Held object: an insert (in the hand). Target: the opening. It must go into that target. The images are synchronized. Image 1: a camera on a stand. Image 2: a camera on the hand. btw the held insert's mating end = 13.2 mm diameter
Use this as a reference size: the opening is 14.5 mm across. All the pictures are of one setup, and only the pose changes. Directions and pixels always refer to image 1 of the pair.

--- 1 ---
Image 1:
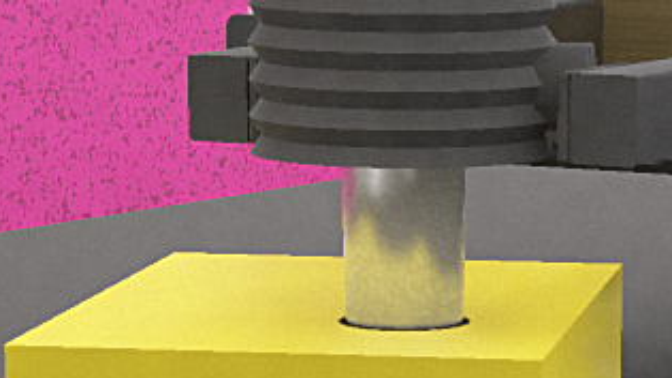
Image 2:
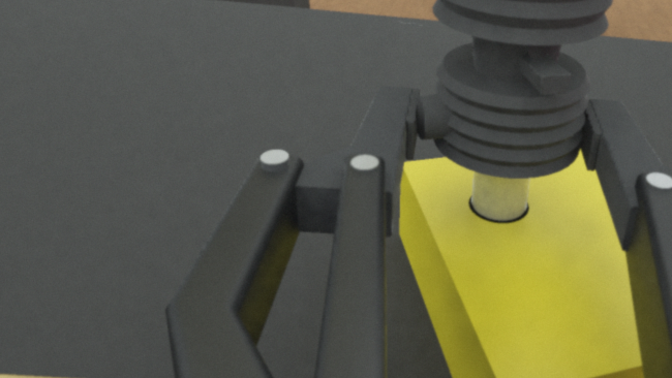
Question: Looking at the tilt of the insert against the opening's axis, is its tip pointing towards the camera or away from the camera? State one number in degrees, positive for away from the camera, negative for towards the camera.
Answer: 0
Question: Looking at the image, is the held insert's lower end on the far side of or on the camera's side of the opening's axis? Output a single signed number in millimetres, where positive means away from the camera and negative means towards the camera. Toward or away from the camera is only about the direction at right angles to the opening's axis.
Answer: 0.0

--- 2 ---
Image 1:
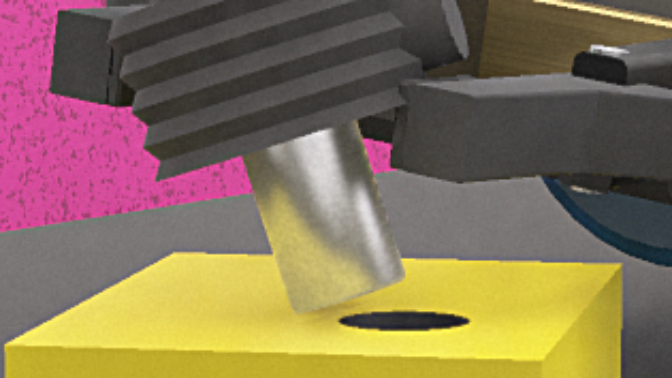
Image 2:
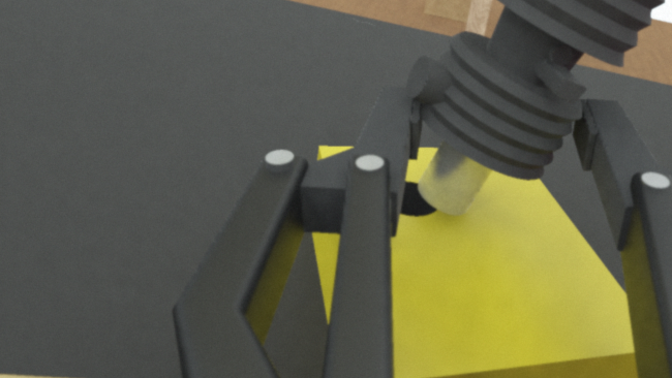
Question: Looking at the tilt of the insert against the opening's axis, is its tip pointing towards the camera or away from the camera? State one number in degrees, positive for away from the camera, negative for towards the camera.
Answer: -5
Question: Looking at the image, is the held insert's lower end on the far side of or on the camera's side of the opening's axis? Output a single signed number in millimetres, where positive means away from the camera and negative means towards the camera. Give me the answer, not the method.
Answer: 4.2

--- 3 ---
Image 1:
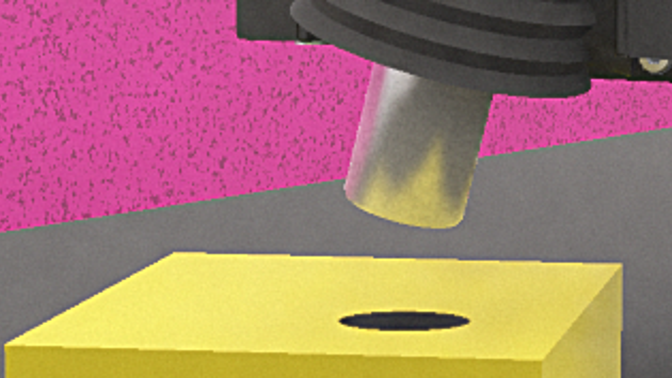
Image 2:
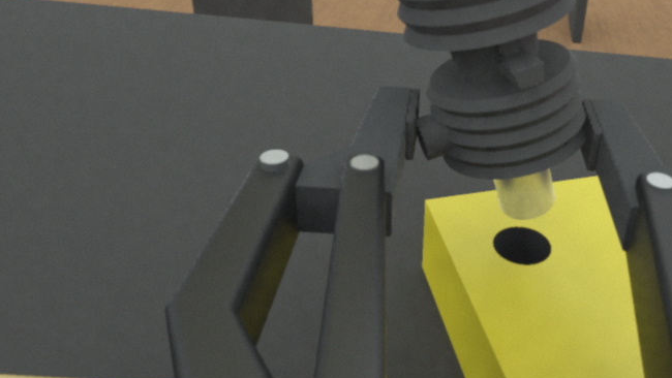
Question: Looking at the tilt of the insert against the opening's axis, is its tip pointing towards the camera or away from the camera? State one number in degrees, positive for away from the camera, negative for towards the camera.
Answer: 9
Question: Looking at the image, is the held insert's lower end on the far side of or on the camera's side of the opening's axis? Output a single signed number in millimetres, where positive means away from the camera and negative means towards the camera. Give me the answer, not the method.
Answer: -0.2

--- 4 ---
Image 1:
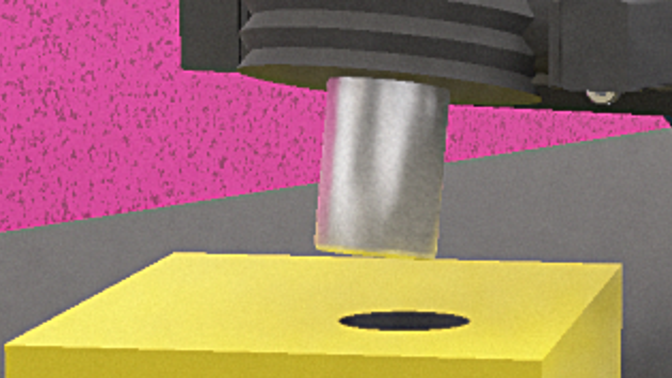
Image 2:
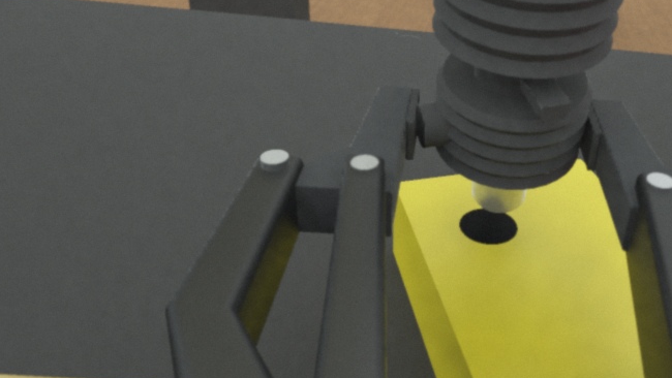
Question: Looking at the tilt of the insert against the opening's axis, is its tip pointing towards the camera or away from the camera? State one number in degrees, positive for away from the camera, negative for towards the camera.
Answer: -10
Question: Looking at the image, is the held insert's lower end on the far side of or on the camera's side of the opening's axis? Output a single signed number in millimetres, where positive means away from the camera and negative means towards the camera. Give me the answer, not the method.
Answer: -1.8
